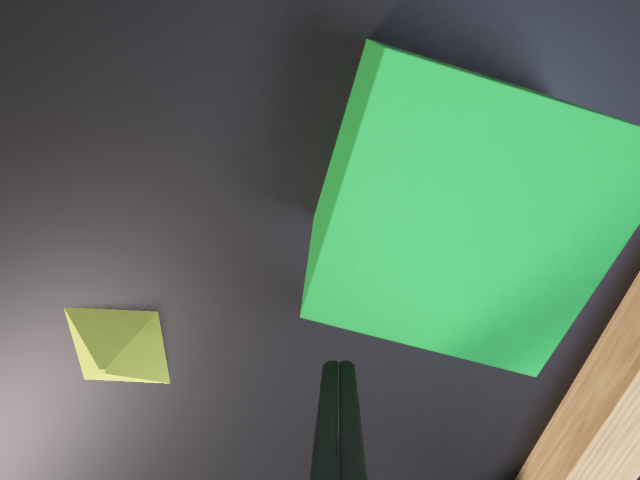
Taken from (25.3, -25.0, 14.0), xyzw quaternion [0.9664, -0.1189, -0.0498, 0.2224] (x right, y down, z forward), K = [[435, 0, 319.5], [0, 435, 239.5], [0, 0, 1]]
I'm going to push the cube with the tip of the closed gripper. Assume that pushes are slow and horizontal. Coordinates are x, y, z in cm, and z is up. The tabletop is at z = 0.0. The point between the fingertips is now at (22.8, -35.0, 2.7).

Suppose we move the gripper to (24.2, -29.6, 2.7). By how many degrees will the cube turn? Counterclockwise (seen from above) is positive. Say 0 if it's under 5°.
-22

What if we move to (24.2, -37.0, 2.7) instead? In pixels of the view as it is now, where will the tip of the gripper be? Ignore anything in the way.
(390, 401)

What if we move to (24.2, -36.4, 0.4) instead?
(382, 346)

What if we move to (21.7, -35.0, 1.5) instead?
(311, 347)

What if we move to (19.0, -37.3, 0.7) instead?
(264, 388)

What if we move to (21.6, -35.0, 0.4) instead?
(310, 328)

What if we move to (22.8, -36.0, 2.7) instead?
(345, 385)
